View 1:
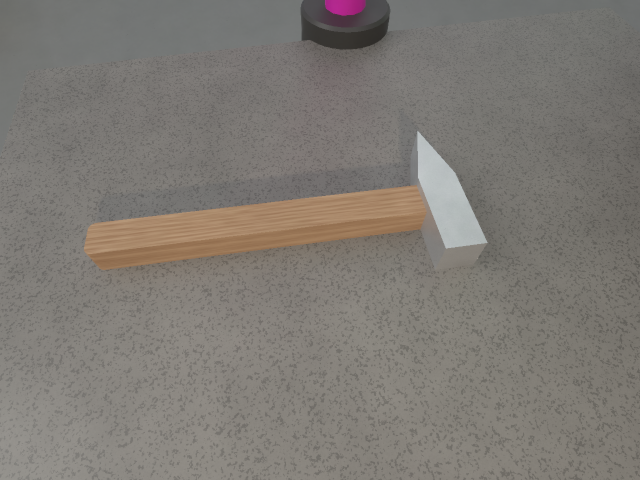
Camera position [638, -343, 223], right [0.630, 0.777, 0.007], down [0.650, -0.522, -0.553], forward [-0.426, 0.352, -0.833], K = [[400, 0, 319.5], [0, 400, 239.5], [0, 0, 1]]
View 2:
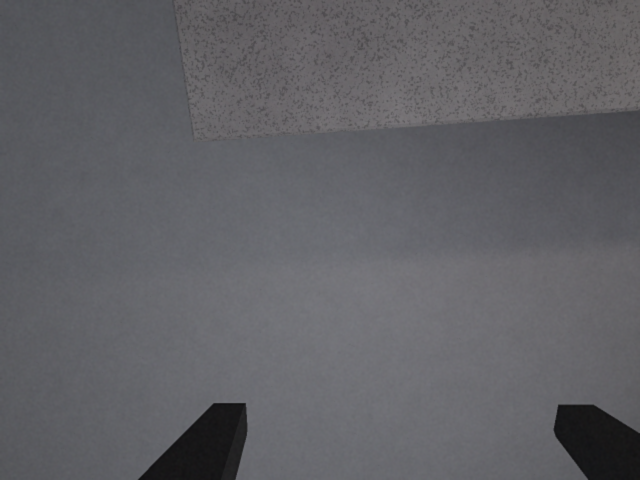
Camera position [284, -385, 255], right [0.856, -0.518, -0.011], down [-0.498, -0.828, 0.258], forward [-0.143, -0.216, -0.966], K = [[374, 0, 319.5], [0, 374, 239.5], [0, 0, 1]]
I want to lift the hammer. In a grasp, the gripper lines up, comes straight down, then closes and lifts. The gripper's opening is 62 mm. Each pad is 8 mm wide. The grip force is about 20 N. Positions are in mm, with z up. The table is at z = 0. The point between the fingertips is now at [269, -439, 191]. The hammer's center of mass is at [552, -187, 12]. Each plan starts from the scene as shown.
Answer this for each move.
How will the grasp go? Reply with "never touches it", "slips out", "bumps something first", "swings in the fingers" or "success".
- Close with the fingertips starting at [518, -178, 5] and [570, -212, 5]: success
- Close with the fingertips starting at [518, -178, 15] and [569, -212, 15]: success
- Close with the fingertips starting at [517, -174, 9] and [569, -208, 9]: success
